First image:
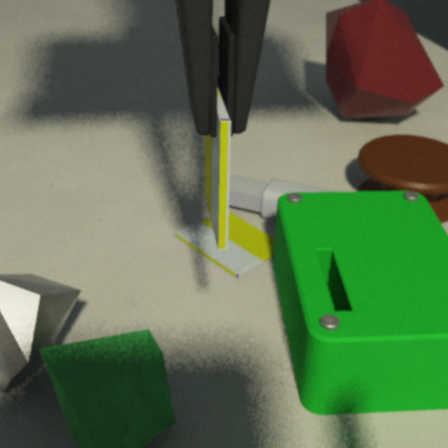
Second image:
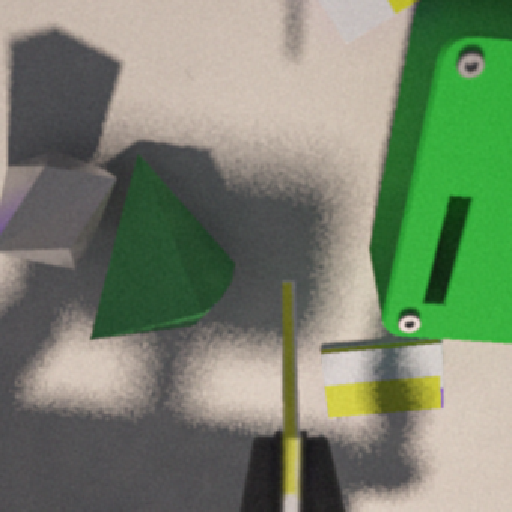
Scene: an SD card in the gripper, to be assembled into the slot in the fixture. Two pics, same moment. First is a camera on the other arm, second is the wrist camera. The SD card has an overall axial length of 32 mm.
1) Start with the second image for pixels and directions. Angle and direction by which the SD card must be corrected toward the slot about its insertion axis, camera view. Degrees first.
5° clockwise

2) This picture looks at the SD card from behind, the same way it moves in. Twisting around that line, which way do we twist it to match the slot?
Clockwise.

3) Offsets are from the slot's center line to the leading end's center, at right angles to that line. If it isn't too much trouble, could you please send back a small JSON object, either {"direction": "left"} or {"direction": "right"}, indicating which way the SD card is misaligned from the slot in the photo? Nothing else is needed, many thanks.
{"direction": "left"}

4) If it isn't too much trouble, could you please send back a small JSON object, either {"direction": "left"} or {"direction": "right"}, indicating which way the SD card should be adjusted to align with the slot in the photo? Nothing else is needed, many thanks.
{"direction": "right"}
